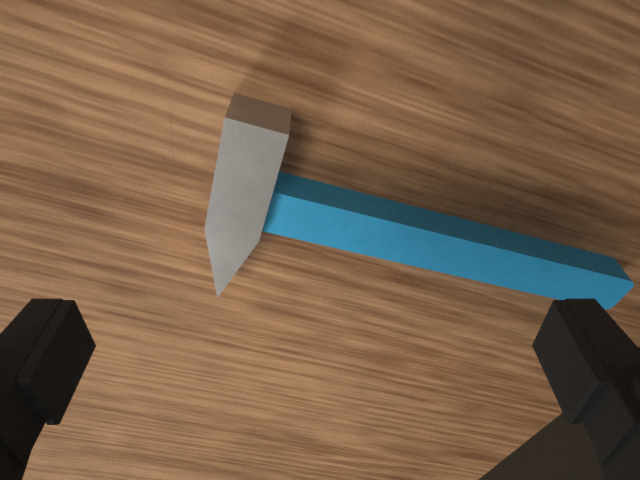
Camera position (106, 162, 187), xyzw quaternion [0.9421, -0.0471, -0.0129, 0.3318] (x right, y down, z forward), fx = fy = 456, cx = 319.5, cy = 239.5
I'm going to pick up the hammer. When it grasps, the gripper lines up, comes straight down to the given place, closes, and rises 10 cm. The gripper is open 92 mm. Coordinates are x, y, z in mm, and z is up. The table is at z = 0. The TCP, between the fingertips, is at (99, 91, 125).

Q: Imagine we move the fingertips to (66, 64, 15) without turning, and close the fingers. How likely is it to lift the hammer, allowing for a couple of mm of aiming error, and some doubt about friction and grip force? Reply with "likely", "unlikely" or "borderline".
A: likely

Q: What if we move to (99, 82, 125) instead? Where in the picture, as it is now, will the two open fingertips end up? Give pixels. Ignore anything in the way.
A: (106, 353) and (531, 352)

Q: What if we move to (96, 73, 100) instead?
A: (140, 297) and (478, 297)

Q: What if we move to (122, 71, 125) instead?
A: (224, 375) and (626, 375)

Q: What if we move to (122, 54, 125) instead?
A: (239, 415) and (604, 414)

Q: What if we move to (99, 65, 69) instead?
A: (186, 247) and (460, 247)

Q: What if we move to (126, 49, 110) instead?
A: (264, 374) and (587, 374)
